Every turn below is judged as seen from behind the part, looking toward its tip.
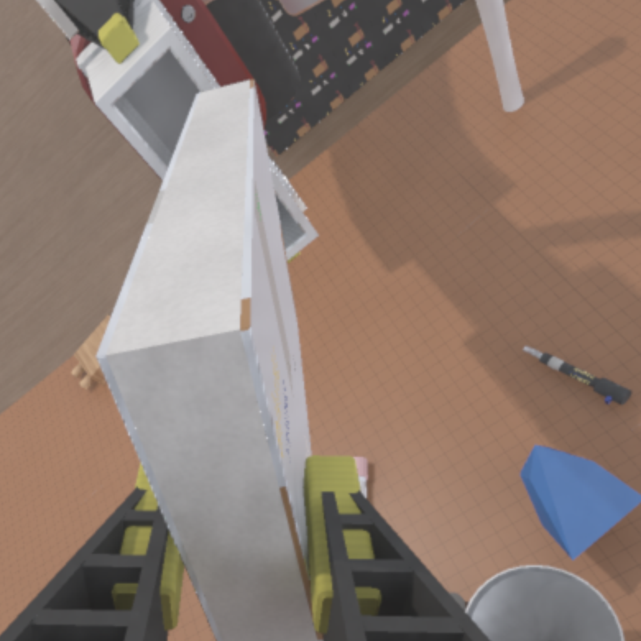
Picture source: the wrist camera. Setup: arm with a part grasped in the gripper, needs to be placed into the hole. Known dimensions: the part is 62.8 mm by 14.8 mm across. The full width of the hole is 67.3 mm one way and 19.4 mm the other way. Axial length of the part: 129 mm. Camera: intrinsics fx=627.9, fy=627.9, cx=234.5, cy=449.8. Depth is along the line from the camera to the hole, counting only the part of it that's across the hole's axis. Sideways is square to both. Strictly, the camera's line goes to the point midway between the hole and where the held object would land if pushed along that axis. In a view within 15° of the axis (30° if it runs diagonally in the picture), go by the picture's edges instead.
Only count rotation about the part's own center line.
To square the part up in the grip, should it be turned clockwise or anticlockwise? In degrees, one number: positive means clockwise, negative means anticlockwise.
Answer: 13
